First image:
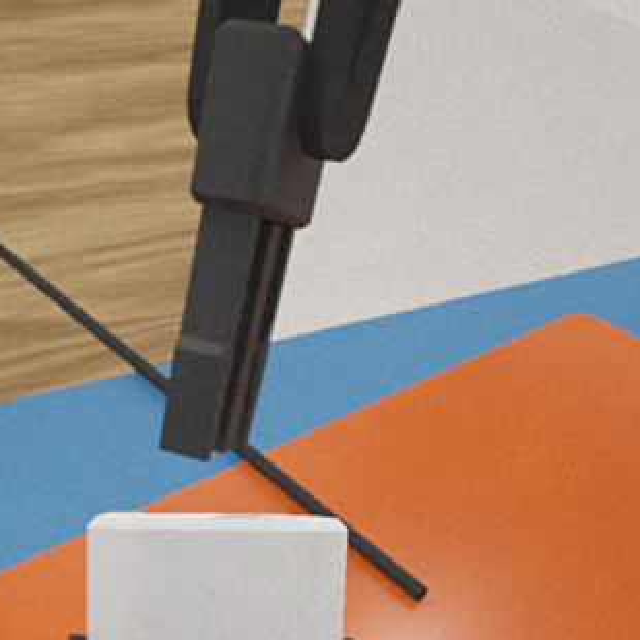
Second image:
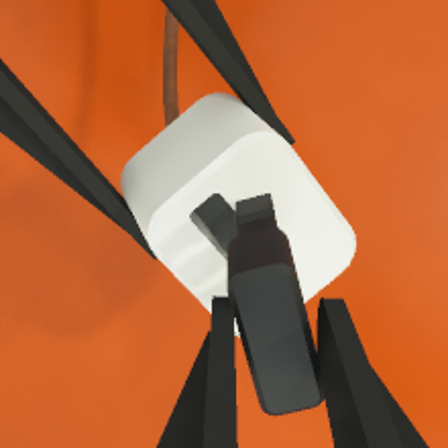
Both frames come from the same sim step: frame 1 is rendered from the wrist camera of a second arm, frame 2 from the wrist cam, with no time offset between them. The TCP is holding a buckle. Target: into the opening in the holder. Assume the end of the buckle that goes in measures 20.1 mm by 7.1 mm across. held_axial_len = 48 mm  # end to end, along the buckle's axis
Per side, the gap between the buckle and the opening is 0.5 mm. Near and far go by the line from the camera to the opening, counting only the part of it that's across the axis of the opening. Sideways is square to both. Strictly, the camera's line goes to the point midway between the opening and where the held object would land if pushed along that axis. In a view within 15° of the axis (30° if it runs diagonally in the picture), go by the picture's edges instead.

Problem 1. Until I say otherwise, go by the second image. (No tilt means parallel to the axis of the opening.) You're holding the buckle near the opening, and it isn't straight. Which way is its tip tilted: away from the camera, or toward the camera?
away
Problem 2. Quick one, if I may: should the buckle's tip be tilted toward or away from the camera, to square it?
Toward
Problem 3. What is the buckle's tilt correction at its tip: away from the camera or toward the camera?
The tip needs 15° toward the camera.
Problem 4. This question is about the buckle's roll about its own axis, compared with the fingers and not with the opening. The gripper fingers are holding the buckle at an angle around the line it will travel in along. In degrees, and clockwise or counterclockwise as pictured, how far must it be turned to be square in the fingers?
16 degrees, clockwise
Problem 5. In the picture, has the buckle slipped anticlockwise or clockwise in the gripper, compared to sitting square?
anticlockwise
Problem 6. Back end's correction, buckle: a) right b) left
a
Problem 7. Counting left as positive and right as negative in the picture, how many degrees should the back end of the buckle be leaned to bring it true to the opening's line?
-10°
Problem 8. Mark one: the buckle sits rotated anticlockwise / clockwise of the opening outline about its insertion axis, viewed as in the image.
clockwise
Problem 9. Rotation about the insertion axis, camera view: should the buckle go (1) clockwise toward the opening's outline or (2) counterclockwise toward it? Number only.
2
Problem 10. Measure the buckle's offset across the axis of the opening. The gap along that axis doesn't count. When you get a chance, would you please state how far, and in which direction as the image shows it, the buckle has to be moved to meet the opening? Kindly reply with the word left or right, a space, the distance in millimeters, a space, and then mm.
left 4.9 mm
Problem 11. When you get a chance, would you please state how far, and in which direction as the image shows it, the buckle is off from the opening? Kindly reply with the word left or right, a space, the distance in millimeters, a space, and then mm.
right 4.9 mm
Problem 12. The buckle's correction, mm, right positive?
-4.9 mm
